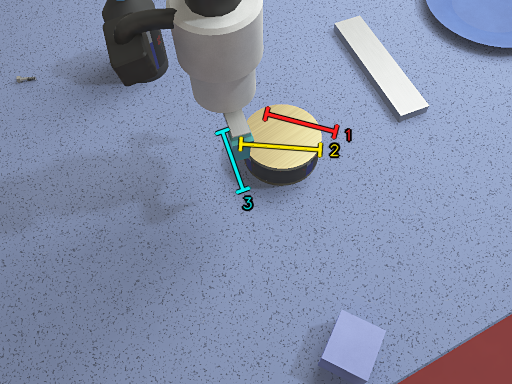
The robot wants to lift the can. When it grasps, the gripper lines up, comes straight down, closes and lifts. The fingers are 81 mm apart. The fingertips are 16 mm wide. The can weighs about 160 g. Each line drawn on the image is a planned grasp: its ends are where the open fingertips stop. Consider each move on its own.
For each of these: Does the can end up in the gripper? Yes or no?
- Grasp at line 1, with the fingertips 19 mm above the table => No
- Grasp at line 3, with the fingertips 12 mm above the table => No
